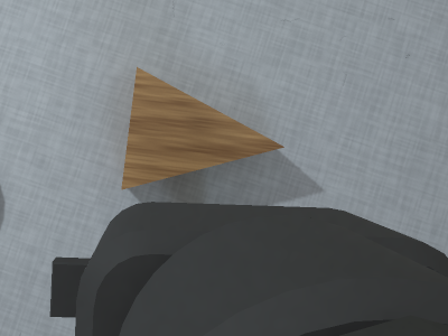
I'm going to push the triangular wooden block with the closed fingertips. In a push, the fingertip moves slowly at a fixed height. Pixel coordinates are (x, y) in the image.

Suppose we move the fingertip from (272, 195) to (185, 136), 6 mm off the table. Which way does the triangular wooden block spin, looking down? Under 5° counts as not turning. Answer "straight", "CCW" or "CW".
CCW
